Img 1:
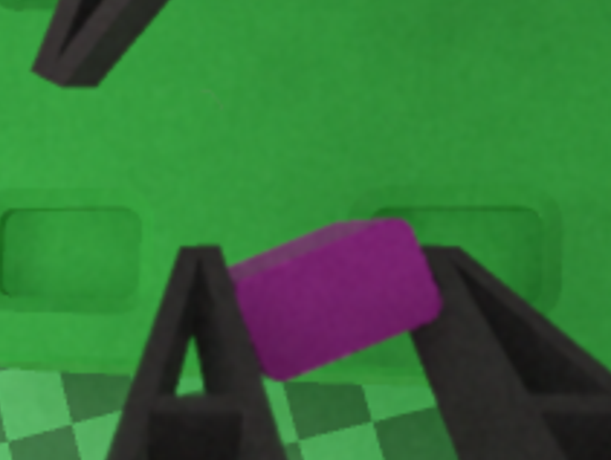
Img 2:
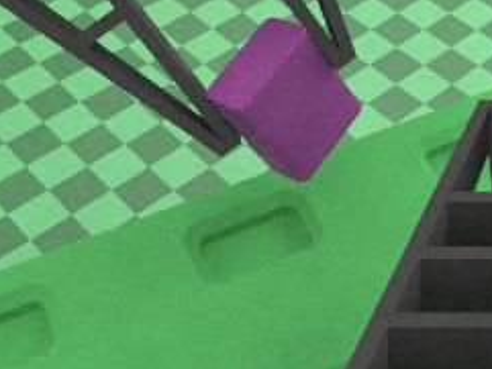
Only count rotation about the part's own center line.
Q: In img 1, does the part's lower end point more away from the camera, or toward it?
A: away

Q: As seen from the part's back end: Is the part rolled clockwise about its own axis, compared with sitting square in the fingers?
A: no

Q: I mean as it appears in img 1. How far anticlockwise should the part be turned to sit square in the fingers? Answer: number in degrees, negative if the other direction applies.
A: -23

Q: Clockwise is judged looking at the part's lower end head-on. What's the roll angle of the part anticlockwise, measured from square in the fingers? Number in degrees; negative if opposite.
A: -23
